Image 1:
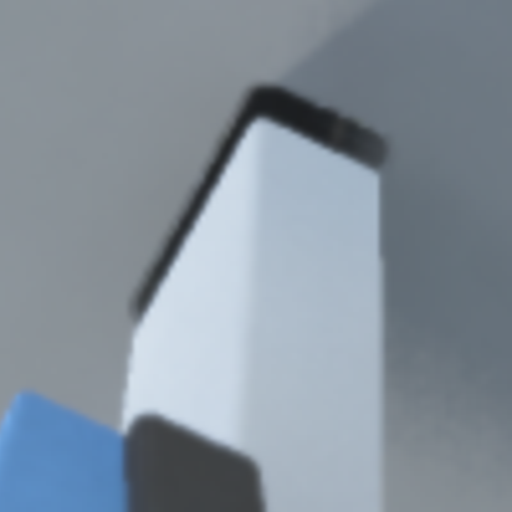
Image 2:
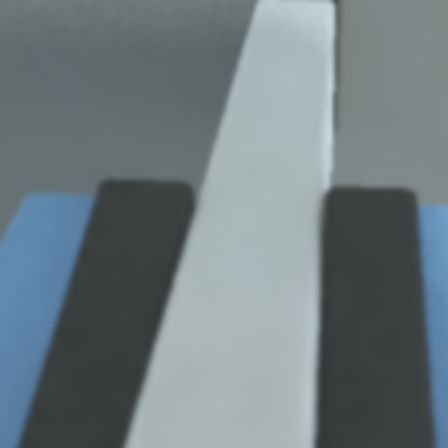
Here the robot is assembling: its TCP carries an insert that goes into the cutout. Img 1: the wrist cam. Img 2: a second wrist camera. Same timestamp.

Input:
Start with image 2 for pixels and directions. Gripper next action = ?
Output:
It's lined up and straight, so guide it straight in.

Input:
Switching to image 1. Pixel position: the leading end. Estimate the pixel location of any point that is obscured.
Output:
(254, 261)

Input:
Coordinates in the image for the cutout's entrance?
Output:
(260, 231)

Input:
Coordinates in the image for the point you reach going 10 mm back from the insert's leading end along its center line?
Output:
(249, 347)

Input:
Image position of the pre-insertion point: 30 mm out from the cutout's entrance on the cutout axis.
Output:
(238, 507)

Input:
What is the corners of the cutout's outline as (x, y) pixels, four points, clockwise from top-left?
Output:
(259, 79), (395, 145), (261, 378), (129, 315)

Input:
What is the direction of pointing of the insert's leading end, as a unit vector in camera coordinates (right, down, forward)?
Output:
[0.10, -0.40, 0.91]

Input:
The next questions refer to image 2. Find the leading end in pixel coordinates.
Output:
(295, 75)

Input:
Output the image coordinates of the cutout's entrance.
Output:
(295, 65)

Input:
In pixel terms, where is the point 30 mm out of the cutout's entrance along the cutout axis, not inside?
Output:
(280, 181)

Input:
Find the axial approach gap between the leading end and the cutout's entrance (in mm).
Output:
3.6 mm

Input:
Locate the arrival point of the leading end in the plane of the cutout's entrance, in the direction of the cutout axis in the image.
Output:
(296, 64)

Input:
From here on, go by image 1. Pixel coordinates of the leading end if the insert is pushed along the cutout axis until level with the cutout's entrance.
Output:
(257, 233)
